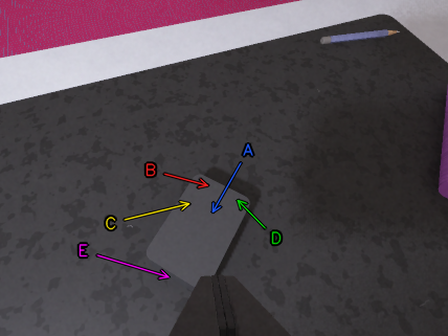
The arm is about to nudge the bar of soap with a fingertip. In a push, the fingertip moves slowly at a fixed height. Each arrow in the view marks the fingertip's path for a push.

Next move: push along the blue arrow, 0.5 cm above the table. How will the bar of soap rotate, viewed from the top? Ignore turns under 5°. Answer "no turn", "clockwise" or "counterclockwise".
no turn

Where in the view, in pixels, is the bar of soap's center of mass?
(200, 231)

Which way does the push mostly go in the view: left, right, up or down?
down

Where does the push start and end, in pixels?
From (240, 162) to (212, 211)
